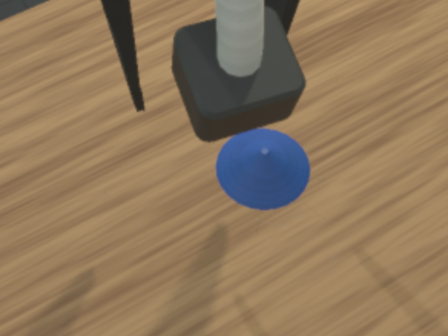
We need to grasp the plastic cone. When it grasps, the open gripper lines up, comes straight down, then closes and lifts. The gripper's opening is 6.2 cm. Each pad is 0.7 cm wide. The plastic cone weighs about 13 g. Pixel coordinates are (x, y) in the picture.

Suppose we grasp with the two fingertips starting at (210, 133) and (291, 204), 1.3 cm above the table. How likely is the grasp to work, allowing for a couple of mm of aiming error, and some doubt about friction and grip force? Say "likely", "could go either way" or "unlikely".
unlikely
